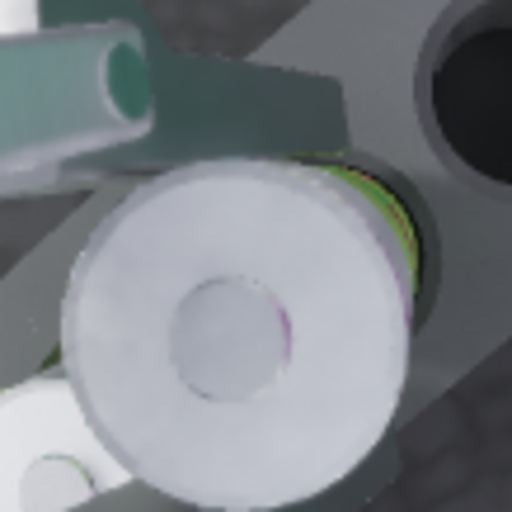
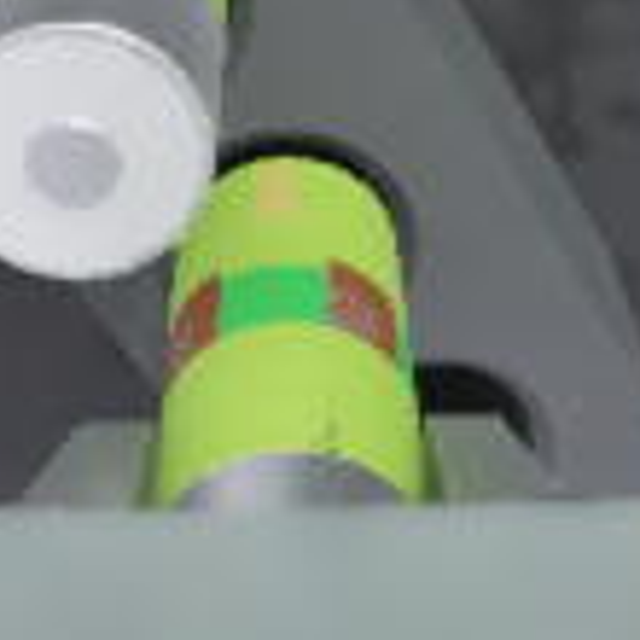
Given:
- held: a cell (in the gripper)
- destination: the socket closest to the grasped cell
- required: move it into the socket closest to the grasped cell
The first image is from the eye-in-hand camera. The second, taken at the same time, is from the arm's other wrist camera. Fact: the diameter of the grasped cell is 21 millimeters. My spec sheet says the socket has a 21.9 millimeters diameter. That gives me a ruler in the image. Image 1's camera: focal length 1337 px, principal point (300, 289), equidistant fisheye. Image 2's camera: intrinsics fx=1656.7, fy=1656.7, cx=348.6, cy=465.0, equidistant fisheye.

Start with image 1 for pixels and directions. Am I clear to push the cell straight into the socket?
Yes. It's lined up and straight, so slide it straight in.

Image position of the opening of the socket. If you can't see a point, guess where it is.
(326, 261)

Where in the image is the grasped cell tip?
(322, 261)

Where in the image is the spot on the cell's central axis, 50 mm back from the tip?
(270, 305)

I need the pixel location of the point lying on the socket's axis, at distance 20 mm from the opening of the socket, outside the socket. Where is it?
(311, 275)

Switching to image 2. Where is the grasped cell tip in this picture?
(286, 254)

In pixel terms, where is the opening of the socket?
(284, 251)

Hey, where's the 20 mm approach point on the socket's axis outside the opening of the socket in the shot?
(286, 362)

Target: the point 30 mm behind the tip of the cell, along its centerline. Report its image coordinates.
(289, 433)

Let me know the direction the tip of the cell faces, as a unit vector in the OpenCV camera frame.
[-0.04, -0.59, 0.81]

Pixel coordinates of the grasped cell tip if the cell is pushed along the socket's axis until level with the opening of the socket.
(286, 248)

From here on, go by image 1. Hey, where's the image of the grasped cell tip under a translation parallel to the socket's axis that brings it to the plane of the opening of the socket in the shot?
(323, 260)
